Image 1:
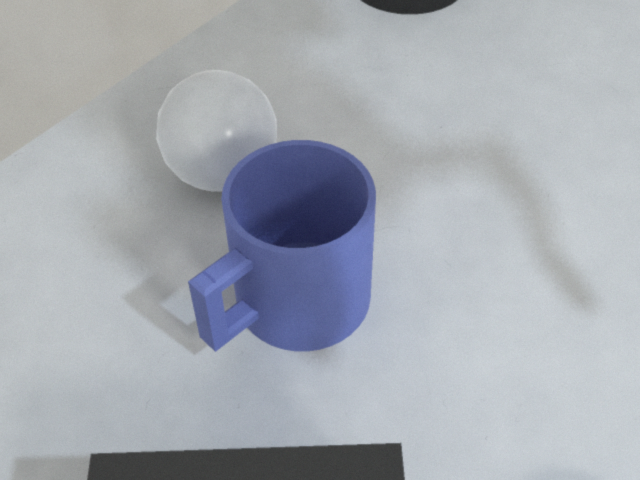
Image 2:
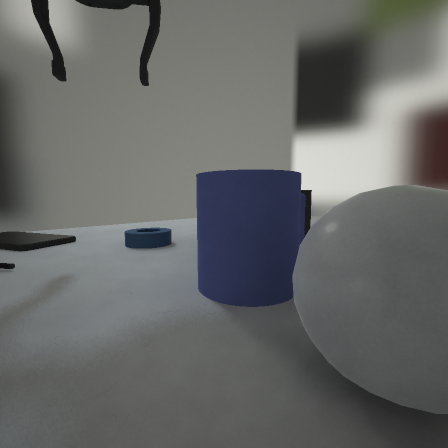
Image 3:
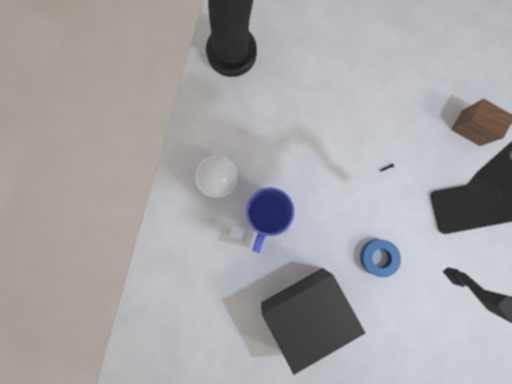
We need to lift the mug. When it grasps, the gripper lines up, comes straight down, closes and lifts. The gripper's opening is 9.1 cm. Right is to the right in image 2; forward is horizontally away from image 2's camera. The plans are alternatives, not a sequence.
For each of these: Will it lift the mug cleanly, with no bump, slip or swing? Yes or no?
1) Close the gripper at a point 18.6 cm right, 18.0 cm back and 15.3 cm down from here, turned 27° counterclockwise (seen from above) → No
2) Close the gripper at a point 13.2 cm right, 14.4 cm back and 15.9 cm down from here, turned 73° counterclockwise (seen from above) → No
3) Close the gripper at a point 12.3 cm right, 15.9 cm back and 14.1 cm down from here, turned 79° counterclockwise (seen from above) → No
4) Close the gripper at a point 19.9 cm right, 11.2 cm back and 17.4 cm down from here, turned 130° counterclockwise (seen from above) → Yes
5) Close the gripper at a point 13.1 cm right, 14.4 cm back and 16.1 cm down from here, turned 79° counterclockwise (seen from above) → No
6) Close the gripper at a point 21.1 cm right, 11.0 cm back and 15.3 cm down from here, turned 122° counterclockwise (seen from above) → Yes
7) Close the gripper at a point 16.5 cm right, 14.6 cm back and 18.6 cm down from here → Yes
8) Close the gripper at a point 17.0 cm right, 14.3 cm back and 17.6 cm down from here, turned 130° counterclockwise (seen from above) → Yes
